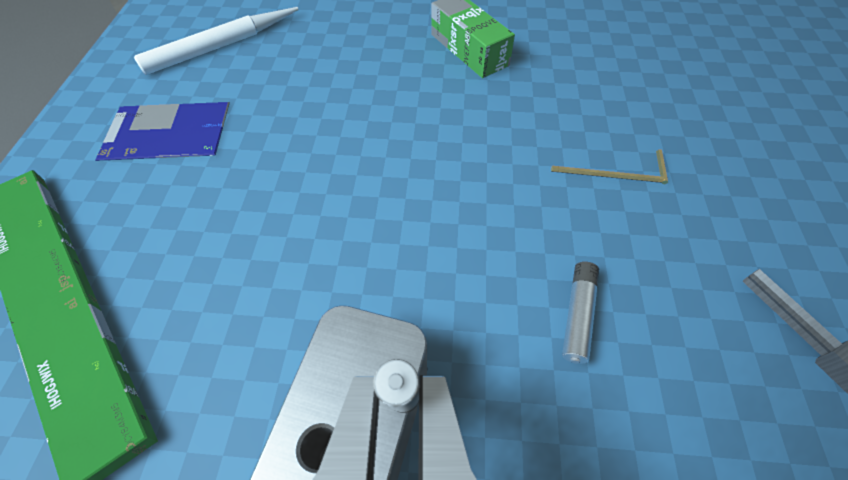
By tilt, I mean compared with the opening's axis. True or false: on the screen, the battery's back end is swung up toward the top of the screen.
False

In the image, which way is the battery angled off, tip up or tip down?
Tip up

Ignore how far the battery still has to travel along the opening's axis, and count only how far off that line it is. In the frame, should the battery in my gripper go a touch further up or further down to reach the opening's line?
down

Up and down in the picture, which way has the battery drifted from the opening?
Up

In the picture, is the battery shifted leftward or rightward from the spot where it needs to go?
It's shifted rightward.

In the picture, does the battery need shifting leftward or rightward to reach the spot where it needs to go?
It needs shifting leftward.

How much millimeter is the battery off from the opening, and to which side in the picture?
26.0 mm to the right
